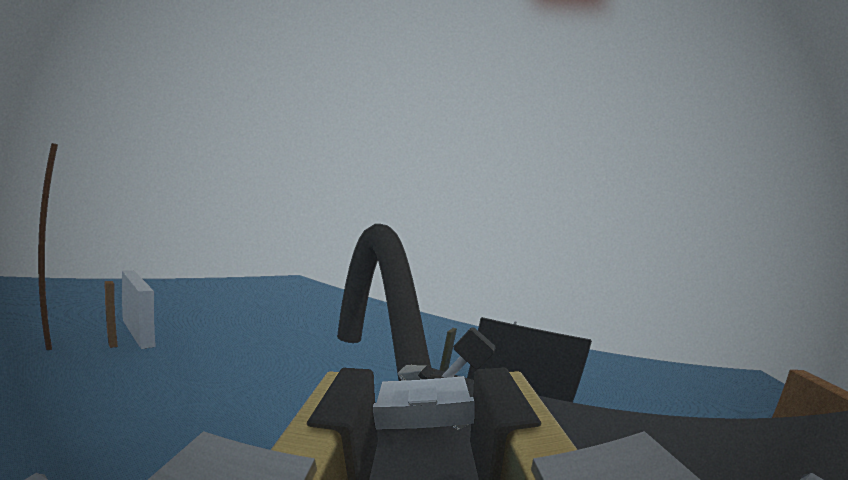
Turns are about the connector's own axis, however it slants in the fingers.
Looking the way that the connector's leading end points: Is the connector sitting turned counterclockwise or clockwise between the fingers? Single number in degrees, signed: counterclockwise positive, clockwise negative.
4
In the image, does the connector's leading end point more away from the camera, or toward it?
away
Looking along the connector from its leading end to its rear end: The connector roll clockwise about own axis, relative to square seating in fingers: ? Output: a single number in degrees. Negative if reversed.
4
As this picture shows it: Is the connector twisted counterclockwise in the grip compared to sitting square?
yes
